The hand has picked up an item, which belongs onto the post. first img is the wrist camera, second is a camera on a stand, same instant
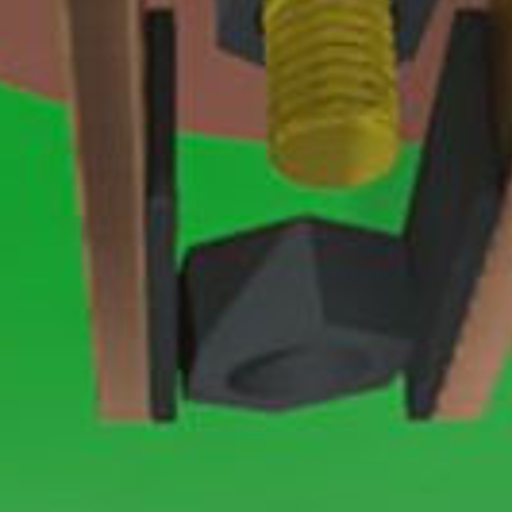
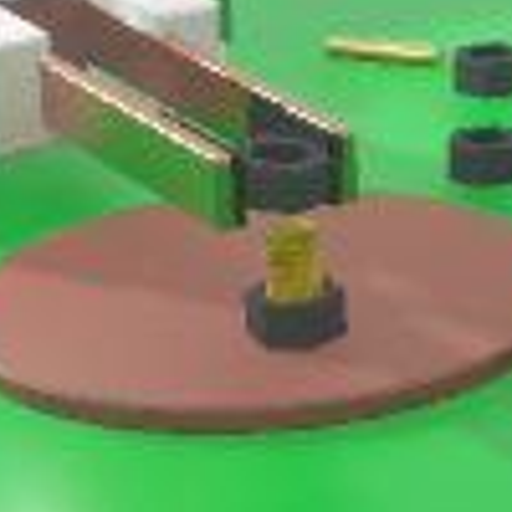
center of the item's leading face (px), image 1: (283,265)
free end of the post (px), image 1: (334,157)
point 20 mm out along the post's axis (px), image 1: (348,404)
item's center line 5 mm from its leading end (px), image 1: (292,327)
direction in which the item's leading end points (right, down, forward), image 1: [-0.12, -0.94, 0.33]
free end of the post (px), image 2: (290,225)
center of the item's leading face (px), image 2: (277,197)
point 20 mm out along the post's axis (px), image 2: (283,120)
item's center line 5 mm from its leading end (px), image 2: (279,171)
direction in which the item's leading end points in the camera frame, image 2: [-0.12, 0.92, 0.36]
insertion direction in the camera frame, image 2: [0.01, 0.94, 0.35]
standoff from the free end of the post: 0.72 cm
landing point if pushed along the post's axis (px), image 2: (279,235)
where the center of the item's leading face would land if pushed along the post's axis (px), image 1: (279,181)
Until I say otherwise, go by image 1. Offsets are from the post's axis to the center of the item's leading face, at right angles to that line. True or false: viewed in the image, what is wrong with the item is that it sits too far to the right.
False
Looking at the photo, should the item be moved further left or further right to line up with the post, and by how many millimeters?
Further right, 4.2 mm
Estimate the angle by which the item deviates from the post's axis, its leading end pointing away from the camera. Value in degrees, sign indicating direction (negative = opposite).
-6
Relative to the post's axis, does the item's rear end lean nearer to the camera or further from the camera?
further
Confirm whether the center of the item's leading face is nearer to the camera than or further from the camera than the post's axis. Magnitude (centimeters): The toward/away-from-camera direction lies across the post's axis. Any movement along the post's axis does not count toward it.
0.30 cm further
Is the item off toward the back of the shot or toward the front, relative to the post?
Toward the back
